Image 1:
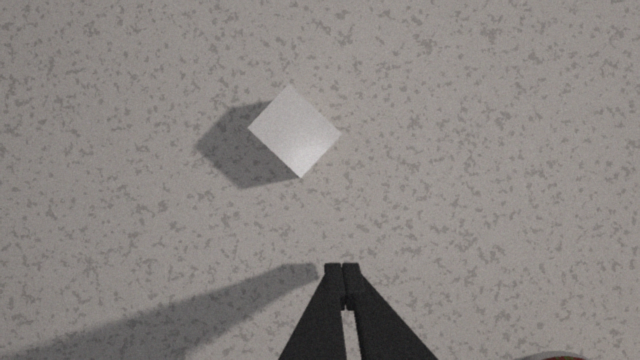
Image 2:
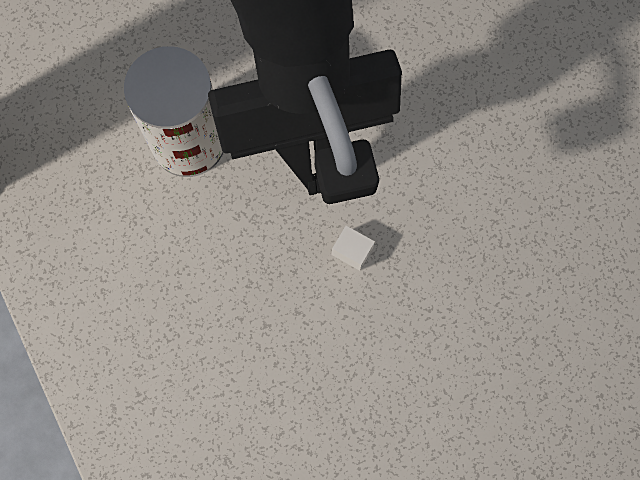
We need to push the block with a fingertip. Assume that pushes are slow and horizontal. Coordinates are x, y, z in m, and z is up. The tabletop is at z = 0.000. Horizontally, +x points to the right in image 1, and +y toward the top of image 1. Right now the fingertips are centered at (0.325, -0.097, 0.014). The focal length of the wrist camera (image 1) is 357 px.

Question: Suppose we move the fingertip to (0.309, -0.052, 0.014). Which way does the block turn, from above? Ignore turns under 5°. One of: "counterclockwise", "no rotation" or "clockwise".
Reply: clockwise
